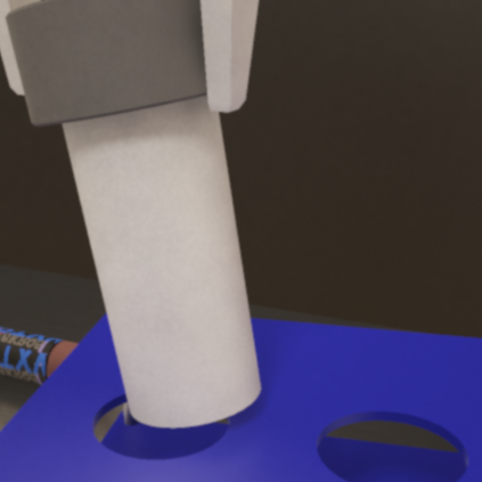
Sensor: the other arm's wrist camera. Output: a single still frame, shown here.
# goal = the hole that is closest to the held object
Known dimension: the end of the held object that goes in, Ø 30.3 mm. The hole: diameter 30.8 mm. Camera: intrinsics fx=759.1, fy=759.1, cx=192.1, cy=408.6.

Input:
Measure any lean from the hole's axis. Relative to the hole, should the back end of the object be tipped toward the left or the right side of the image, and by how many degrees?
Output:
Toward the right side, 8 degrees

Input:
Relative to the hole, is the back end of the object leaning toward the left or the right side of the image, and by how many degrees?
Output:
Toward the left side, 8 degrees

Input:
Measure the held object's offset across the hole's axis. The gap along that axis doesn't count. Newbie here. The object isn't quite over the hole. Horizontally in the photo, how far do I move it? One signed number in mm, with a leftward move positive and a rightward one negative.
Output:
+8 mm

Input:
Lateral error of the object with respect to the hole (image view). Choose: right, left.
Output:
Right

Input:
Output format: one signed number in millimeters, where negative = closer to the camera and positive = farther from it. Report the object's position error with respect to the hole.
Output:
5

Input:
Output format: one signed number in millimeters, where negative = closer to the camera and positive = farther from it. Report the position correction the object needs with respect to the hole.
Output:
-5

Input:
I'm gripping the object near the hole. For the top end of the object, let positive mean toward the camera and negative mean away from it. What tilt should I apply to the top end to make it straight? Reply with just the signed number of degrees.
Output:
6

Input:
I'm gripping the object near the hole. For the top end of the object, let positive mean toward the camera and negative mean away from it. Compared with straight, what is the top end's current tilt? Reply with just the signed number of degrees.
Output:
-6
